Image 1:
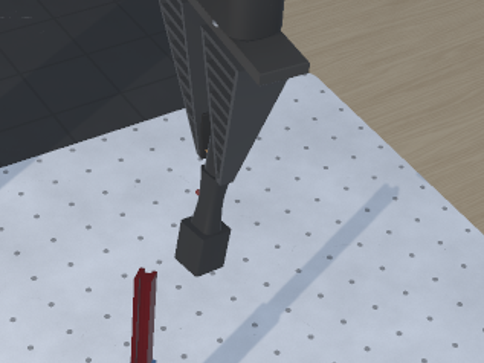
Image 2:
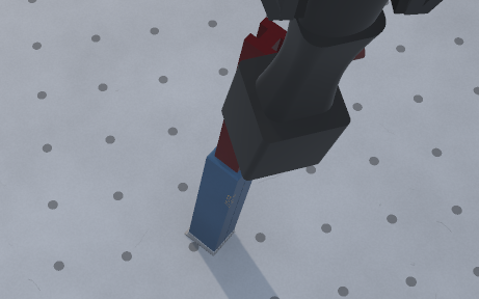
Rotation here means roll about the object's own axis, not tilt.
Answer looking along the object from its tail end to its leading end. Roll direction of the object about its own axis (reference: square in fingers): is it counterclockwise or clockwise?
Counterclockwise
